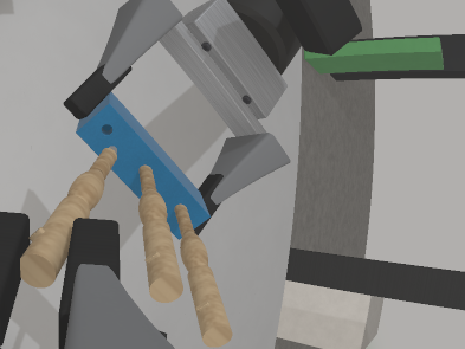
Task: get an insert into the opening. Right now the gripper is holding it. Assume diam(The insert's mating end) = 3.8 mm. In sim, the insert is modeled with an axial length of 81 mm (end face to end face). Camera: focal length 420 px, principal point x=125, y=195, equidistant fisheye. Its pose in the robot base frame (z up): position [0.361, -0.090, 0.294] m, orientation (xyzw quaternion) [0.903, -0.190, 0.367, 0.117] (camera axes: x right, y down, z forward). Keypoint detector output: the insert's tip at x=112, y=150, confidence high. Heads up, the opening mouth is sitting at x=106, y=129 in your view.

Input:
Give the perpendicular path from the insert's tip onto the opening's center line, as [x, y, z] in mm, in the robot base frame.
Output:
[-0.8, 6.2, -0.1]
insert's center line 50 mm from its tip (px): x=76, y=206
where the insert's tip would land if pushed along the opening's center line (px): x=112, y=144
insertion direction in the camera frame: [-0.03, -0.44, 0.90]
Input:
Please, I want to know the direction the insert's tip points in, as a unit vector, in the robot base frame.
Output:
[0.84, 0.00, -0.54]
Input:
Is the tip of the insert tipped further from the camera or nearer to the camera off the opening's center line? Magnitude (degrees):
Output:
further, 1.5°
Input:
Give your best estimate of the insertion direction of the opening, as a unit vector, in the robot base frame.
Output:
[0.73, 0.08, -0.68]
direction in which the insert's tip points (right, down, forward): [0.17, -0.40, 0.90]
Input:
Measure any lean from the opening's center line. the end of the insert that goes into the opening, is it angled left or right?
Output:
right
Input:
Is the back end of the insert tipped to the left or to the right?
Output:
left
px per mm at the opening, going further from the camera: 2.5
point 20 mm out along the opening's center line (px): x=106, y=146
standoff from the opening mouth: 7.2 mm
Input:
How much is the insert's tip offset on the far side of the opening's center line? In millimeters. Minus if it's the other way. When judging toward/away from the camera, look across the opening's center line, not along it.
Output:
5.8
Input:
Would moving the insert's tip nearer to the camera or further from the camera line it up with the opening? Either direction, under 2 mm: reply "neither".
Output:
nearer
